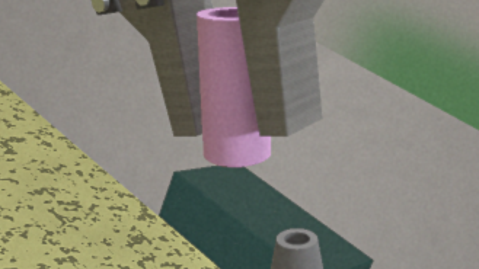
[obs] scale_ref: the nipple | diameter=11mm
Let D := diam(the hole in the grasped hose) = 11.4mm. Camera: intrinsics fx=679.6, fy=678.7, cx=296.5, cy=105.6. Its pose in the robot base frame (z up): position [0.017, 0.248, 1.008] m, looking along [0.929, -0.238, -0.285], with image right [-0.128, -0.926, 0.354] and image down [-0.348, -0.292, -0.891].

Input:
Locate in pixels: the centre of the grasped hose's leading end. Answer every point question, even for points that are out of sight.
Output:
(237, 154)

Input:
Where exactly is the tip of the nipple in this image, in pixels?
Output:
(297, 238)

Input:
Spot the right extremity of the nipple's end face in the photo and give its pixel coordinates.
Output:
(317, 238)

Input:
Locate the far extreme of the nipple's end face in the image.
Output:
(295, 228)

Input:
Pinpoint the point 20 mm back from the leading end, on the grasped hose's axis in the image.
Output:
(235, 73)

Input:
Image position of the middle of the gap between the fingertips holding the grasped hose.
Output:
(246, 127)

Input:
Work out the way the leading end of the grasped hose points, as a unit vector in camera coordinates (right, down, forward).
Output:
[0.00, 0.95, 0.31]

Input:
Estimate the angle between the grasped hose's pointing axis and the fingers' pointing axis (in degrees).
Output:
11

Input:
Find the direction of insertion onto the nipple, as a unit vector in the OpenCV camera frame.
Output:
[0.00, 0.95, 0.31]

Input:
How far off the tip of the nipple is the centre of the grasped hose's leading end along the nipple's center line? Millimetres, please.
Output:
8.7 mm

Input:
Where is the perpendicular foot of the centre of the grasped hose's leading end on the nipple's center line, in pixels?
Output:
(297, 200)

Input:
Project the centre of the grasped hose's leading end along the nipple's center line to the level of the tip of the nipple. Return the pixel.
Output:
(238, 187)

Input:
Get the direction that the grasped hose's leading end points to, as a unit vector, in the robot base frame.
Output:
[-0.04, -0.35, -0.94]

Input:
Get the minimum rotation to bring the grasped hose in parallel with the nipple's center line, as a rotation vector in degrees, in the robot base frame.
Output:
[0, 0, 0]

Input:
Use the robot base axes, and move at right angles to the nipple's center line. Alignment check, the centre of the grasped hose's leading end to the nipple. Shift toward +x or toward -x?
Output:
-x

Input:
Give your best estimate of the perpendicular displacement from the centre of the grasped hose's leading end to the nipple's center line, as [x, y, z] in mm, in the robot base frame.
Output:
[-26.9, -9.8, 4.9]

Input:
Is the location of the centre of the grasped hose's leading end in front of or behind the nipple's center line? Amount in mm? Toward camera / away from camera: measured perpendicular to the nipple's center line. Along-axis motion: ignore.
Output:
26.0 mm behind
